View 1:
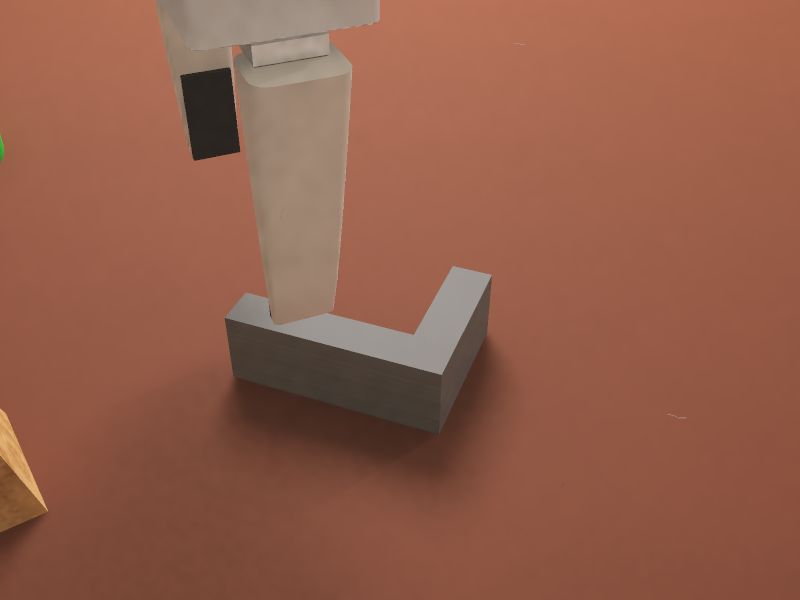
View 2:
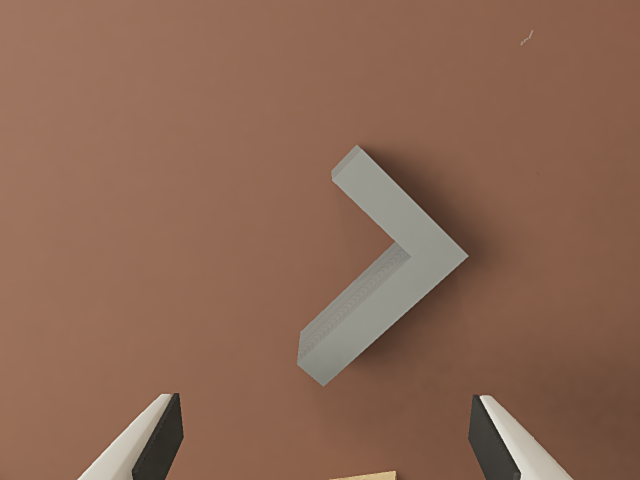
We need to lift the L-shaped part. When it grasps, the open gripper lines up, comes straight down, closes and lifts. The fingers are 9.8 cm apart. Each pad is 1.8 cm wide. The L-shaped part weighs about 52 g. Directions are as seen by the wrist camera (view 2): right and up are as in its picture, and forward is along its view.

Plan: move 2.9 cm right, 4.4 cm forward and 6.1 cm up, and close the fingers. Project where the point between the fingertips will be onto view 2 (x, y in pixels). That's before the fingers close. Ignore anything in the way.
(389, 237)

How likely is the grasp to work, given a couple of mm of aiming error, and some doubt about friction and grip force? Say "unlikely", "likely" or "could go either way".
likely

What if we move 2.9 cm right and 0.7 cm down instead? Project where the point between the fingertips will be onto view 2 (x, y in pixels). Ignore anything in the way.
(412, 435)

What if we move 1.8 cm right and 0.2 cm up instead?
(379, 409)

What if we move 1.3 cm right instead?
(362, 415)

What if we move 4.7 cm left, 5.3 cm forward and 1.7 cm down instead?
(222, 405)
